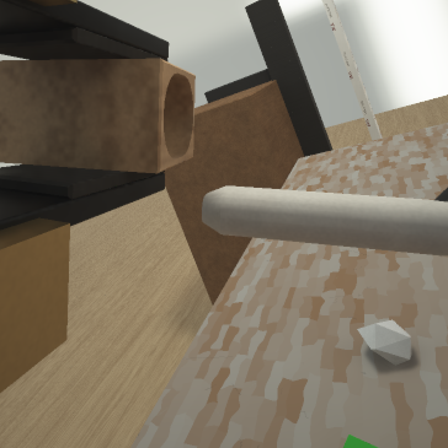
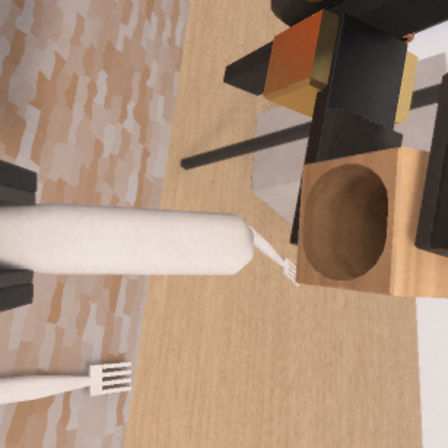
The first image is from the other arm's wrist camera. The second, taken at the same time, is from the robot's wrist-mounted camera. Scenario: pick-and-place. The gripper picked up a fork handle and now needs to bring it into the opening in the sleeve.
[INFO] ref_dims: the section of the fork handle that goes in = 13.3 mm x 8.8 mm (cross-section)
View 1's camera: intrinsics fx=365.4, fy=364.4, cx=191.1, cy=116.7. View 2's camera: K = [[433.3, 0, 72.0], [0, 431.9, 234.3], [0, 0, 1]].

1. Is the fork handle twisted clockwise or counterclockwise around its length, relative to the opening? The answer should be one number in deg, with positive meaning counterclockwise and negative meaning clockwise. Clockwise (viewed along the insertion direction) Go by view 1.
0.0

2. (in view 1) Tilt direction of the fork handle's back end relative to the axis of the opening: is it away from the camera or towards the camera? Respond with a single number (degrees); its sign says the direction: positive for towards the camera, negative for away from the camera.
-2.6

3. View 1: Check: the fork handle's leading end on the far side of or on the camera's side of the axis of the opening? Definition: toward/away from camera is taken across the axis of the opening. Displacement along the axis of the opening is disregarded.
far side

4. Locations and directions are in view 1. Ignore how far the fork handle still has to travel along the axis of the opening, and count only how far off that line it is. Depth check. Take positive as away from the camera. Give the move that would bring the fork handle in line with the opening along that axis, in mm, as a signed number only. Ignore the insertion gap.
-7

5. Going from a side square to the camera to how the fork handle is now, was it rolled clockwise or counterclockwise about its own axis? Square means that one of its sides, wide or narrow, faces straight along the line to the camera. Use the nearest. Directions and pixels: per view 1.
counterclockwise
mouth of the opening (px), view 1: (180, 116)
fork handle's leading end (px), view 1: (205, 207)
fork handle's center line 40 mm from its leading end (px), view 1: (415, 224)
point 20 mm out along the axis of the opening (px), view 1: (284, 119)
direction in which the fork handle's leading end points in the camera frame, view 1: [-0.98, -0.03, 0.20]
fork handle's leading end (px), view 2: (245, 244)
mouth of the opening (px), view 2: (341, 222)
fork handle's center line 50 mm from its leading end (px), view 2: (18, 237)
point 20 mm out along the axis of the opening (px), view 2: (250, 211)
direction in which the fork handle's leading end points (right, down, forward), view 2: [0.95, 0.03, 0.31]
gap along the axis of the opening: 4 mm
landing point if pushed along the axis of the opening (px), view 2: (261, 246)
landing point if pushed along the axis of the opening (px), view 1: (184, 205)

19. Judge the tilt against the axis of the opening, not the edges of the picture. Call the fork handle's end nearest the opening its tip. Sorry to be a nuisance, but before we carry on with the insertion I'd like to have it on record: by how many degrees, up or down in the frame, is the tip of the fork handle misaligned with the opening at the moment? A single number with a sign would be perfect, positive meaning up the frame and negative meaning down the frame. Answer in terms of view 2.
+2.6°
